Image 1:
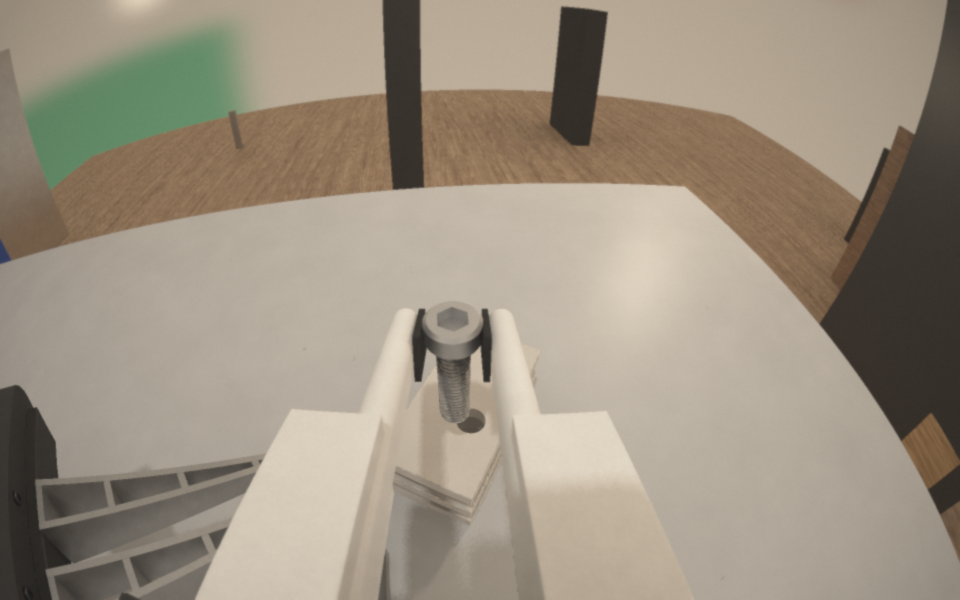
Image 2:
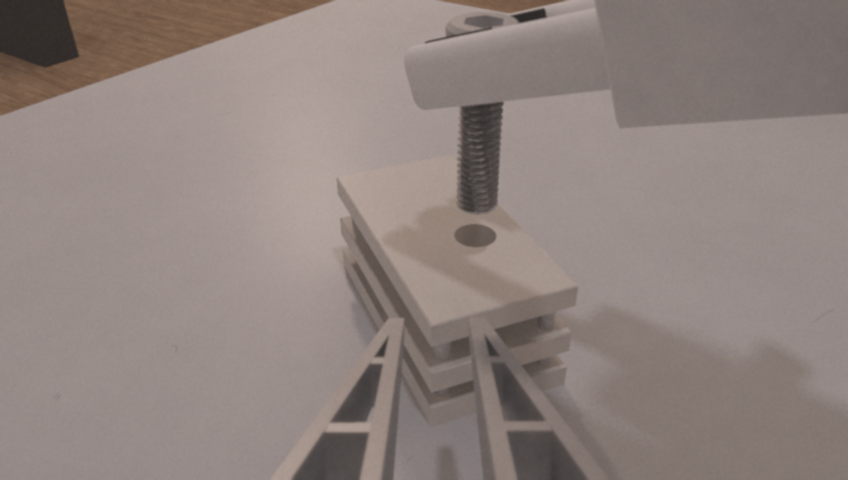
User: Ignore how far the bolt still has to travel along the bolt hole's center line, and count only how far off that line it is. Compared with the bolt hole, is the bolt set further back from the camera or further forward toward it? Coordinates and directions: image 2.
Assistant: Further forward
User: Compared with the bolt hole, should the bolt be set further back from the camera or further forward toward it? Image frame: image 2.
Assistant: Further back
